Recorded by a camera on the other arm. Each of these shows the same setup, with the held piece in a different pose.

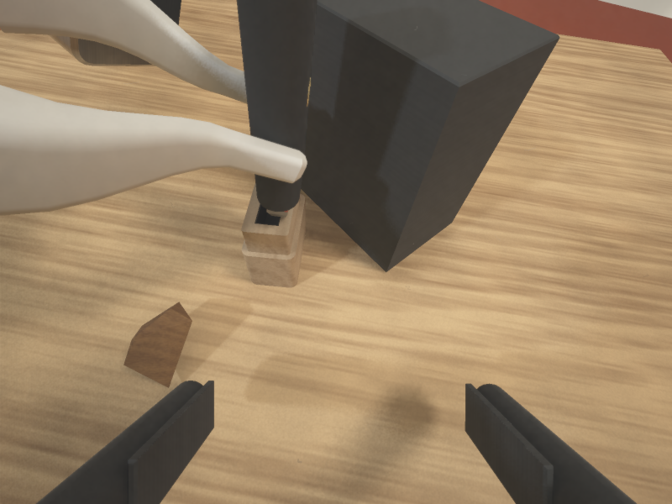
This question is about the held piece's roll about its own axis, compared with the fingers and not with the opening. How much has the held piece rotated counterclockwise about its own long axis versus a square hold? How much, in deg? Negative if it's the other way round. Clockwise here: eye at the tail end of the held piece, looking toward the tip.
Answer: -15
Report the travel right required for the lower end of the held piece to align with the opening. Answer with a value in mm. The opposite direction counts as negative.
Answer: -3.3
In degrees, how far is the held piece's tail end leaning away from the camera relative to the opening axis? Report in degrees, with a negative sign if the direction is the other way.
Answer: -4
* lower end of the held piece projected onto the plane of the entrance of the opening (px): [281, 202]
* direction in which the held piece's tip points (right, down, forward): [-0.14, 0.50, 0.86]
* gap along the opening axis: 0.8 mm

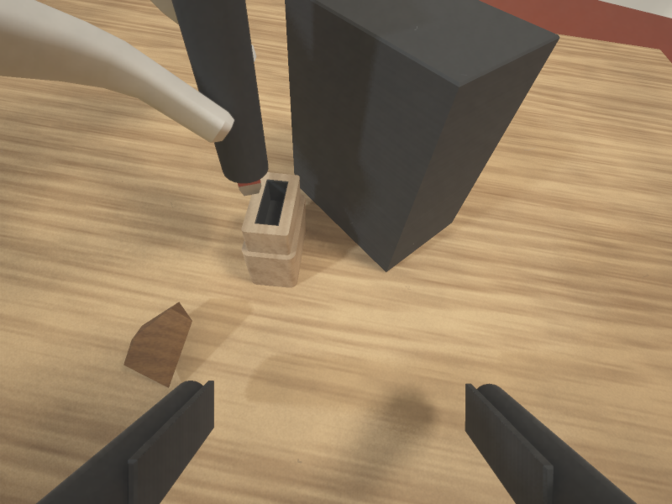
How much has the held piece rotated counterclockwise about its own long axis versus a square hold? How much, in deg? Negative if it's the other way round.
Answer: 21
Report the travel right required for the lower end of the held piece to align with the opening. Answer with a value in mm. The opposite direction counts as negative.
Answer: 7.2
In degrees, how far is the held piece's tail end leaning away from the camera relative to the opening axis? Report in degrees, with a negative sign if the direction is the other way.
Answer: 0
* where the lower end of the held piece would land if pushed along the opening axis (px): [251, 198]
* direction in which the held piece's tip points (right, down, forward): [-0.07, 0.55, 0.83]
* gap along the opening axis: 9.4 mm

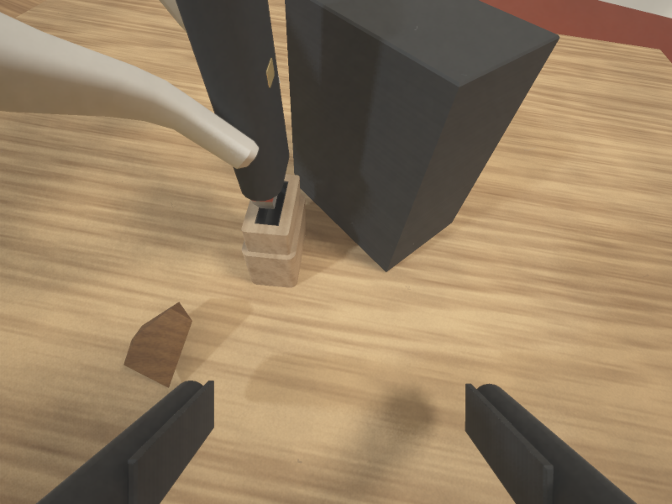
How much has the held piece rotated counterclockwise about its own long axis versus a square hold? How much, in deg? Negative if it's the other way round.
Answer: 0
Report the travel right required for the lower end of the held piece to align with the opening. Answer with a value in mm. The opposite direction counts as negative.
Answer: 0.0
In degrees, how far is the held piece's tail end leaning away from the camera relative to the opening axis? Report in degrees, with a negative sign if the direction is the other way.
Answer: -1
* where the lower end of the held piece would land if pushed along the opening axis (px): [271, 197]
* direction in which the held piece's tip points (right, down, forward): [-0.01, 0.53, 0.85]
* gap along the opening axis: 2.1 mm

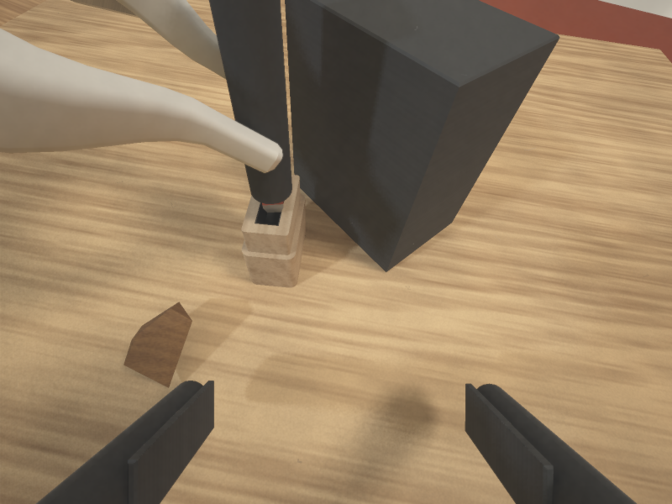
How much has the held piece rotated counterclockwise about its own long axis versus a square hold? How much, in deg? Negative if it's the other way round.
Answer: 0
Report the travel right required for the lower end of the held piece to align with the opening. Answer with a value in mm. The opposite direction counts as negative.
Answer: -0.7
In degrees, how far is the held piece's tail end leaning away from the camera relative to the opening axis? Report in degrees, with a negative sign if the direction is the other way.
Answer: 0
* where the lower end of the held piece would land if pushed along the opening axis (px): [273, 197]
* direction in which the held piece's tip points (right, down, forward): [-0.07, 0.55, 0.83]
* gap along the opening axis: 0.1 mm
